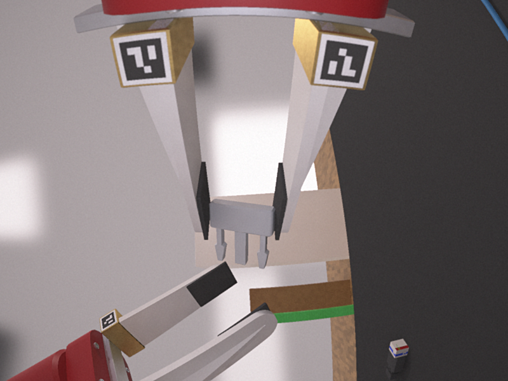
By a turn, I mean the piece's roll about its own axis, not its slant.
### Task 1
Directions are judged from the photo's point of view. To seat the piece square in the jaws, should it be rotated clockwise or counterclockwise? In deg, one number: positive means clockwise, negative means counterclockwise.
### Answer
-18
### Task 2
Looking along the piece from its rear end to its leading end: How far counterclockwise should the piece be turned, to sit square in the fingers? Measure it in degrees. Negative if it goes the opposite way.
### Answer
18
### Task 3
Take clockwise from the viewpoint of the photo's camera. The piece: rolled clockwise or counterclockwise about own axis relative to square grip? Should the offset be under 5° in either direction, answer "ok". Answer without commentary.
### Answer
clockwise
